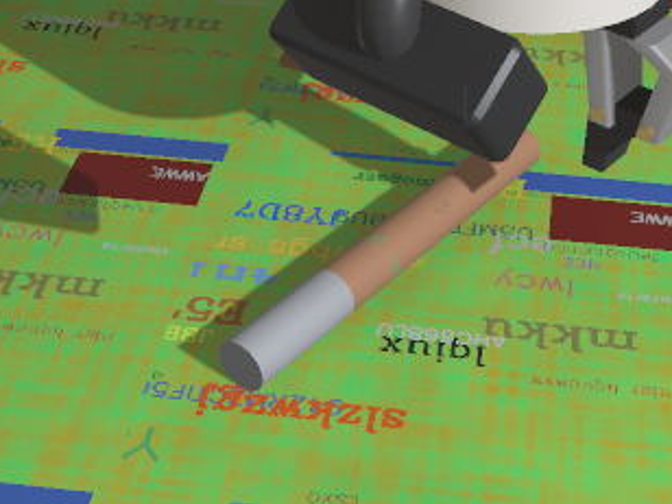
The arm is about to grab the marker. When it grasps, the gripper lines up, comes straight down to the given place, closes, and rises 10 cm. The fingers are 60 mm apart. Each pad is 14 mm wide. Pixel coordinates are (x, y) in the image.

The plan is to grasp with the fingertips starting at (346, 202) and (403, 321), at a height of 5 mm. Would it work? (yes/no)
yes
